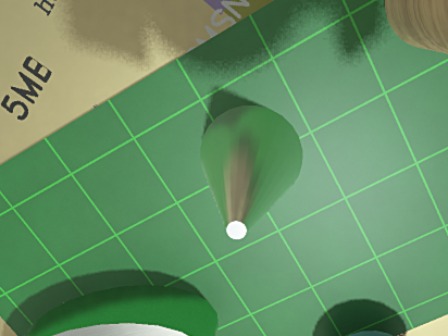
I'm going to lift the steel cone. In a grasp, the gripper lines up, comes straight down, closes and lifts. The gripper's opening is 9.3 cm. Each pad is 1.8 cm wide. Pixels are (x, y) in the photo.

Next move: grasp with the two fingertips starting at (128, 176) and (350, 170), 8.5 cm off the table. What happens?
It slips out as the fingers close.
